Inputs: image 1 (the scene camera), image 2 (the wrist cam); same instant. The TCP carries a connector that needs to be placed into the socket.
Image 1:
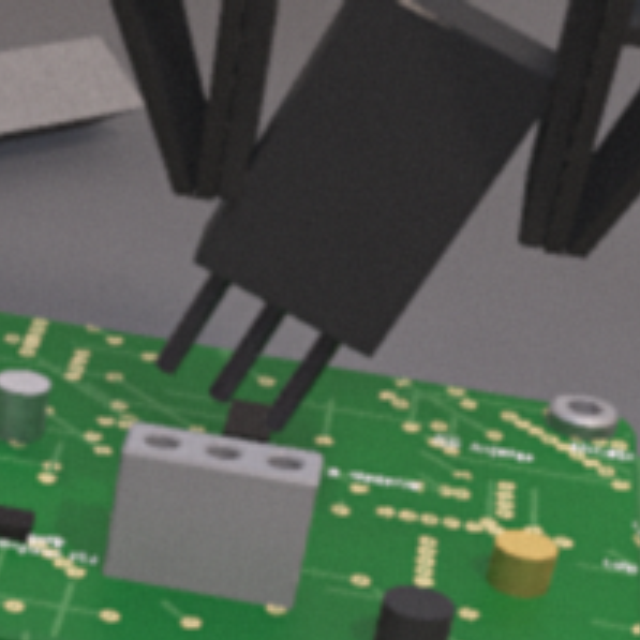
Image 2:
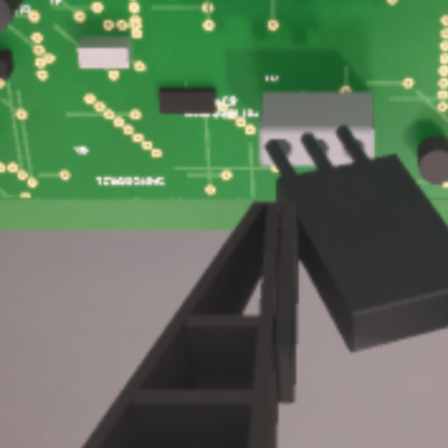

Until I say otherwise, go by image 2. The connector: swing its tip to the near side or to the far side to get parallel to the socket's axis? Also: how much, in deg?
Far side, 6°

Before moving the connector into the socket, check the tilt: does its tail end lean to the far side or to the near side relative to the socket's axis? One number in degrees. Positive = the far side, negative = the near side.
6

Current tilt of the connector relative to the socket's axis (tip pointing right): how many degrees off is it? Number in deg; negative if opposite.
-21

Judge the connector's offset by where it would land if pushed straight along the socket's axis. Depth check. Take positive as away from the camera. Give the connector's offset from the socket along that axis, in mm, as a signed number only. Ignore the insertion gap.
-3.3

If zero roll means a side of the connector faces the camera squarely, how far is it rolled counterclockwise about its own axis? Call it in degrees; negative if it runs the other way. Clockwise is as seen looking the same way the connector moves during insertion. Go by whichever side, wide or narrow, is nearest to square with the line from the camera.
-26

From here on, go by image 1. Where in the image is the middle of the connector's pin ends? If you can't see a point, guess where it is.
(219, 395)

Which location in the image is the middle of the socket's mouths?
(223, 450)

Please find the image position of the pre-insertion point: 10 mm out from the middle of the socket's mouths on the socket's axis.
(243, 337)

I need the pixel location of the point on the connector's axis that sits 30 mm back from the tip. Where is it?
(414, 98)

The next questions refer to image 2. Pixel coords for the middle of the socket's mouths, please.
(317, 148)

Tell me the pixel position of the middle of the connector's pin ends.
(307, 138)

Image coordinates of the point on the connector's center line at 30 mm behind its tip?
(394, 276)

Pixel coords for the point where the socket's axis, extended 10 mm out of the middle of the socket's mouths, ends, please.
(315, 185)

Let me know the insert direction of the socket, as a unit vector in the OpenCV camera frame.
[0.00, -0.50, 0.87]

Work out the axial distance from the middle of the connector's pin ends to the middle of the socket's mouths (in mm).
3.2 mm

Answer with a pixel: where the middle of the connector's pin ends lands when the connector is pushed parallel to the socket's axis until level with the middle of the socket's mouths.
(307, 127)

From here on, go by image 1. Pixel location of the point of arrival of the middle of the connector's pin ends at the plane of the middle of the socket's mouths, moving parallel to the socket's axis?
(212, 431)

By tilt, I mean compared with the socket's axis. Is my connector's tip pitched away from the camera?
Yes.

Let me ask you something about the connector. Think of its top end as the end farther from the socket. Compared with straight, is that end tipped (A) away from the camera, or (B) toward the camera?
B
